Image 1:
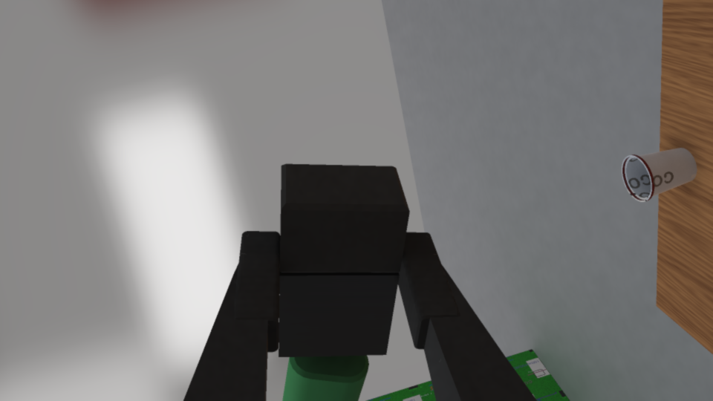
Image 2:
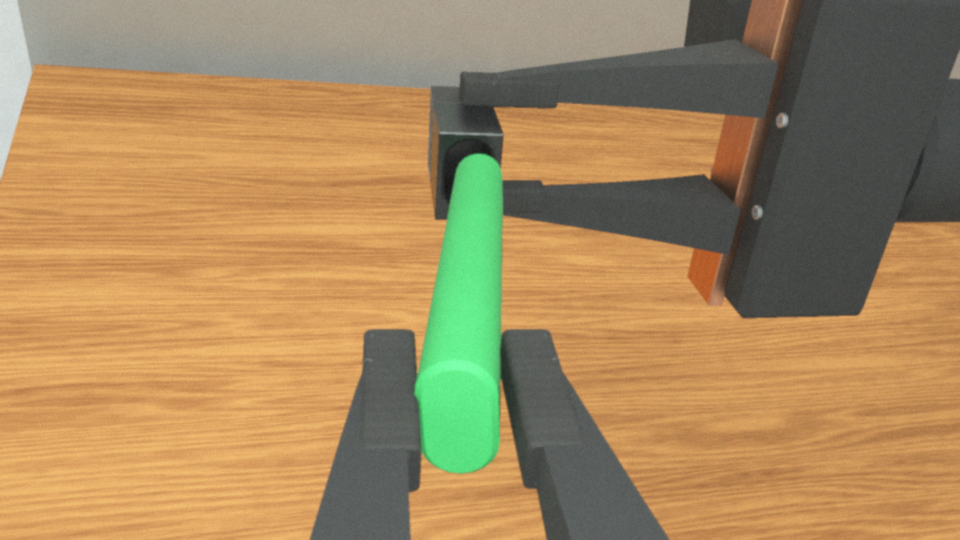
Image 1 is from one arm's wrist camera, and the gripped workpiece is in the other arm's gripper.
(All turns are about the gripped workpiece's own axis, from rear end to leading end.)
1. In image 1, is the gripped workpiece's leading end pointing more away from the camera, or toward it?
toward
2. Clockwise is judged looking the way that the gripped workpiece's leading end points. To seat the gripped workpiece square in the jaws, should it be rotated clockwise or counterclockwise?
clockwise
